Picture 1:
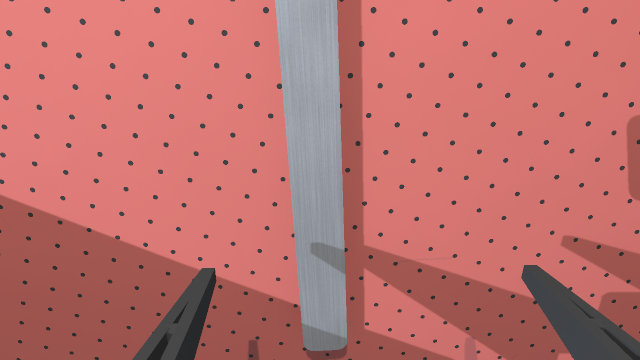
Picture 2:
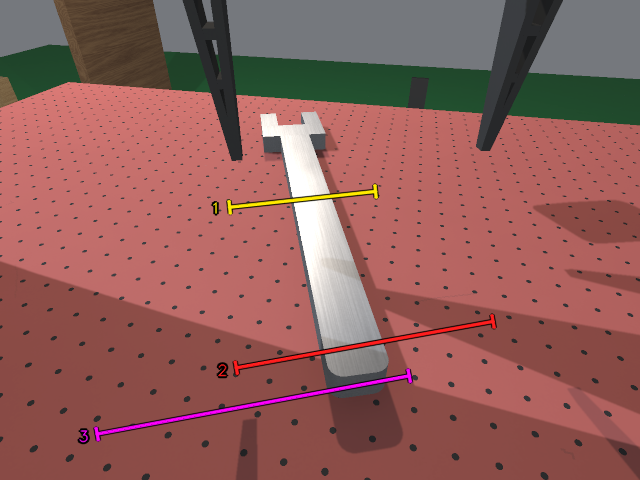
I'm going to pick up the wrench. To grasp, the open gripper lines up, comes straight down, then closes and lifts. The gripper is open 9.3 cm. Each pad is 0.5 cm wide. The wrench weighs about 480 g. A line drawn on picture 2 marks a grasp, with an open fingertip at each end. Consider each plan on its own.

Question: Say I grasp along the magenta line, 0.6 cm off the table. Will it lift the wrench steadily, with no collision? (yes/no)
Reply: no

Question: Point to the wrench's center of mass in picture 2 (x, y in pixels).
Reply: (306, 186)

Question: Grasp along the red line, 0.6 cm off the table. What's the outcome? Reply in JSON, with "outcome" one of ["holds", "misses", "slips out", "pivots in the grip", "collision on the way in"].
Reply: {"outcome": "pivots in the grip"}
